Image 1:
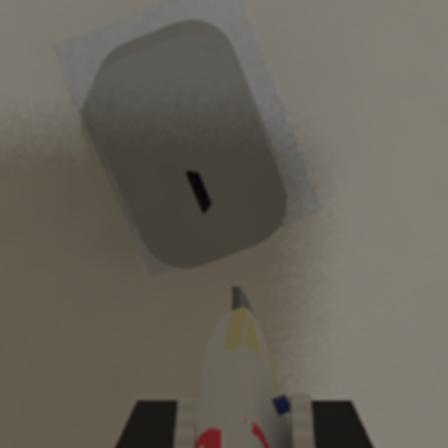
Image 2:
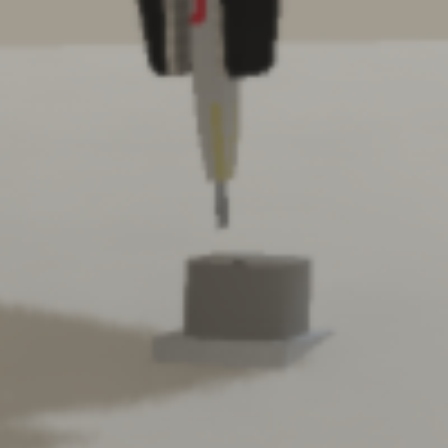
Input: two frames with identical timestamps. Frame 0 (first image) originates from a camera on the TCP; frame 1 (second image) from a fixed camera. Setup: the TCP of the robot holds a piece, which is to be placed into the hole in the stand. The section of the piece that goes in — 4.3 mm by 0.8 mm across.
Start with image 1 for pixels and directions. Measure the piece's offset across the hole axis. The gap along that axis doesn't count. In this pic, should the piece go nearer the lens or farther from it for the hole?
Nearer
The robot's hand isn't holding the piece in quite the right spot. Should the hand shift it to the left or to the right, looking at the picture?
It should shift it to the left.
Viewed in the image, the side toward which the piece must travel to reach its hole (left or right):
Left
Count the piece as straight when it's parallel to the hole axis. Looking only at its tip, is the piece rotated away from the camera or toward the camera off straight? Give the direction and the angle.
Toward the camera, 5°
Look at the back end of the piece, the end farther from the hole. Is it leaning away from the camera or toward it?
Away
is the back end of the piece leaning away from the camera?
yes
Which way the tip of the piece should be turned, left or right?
It should be turned to the left.
